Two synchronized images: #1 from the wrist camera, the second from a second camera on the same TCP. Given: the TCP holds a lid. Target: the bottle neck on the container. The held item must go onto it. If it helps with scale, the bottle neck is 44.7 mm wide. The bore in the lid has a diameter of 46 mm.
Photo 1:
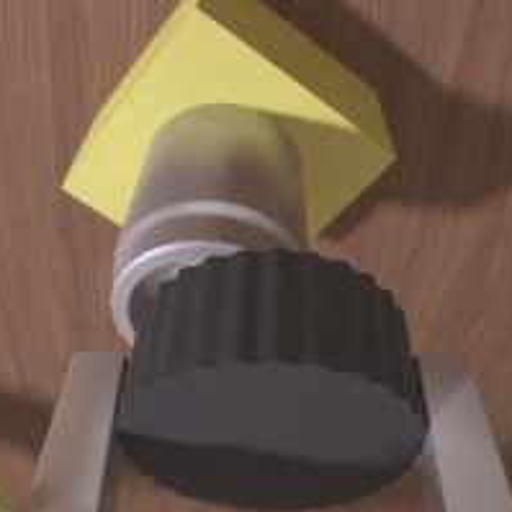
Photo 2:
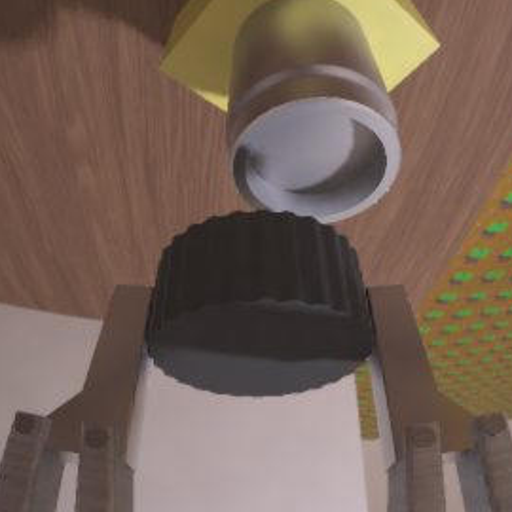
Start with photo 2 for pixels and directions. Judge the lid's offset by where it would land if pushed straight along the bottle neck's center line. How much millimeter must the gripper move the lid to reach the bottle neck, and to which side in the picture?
16 mm to the right
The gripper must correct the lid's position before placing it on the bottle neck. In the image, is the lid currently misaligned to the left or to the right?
To the left
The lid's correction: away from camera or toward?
Toward the camera.
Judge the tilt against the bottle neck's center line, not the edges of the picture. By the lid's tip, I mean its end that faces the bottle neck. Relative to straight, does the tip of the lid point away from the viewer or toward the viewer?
away
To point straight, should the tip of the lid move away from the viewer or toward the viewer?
toward
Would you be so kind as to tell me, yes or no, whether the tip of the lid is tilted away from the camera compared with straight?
Yes
